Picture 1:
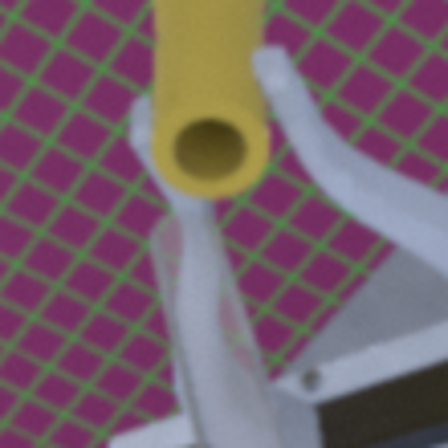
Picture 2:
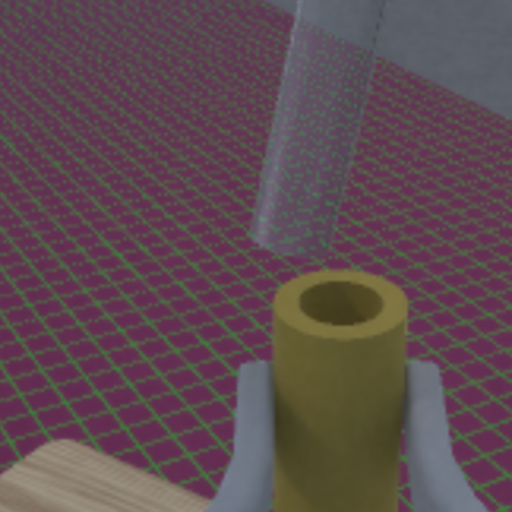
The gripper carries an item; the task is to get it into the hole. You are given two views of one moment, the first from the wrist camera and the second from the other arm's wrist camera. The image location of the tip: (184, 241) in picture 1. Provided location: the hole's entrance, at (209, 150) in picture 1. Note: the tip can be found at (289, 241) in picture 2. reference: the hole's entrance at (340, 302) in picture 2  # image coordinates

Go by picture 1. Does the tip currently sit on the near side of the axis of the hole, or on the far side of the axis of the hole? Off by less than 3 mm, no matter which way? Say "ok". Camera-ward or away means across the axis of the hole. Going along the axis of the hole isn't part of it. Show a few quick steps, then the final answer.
Picture 1: tip at (184, 241), hole at (209, 150)
Picture 2: tip at (289, 241), hole at (340, 302)
Let g be the gap along the axis, d the offset away from picture 1's camera, and s the offset to the right in picture 1
s ≈ -3.6 mm
In picture 1 it looks 13.1 mm out along the axis: 0.55 g + 0.84 d + 0.01 s = 13.1
In picture 2 it looks 7.1 mm out along the axis: 0.86 g - 0.47 d - 0.2 s = 7.1
Solving: g = 11.8 mm, d = 7.9 mm
So: far side
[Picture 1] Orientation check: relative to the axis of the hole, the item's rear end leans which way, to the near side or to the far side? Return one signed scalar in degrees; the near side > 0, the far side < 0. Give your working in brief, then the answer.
If it were straight, the item would be seen about 37° from end-on
It's seen about 25° from end-on
Its rear end leans 37 - 25 = 12° to the near side, so its tip points to the far side
So: 12
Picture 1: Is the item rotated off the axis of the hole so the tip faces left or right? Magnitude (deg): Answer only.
left, 7 deg
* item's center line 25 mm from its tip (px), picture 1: (206, 319)
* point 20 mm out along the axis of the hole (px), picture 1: (210, 230)
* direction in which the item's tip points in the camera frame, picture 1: [-0.12, -0.38, 0.92]
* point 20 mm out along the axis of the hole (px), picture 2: (344, 161)
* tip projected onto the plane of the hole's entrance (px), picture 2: (289, 325)
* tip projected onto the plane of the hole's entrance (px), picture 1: (185, 194)
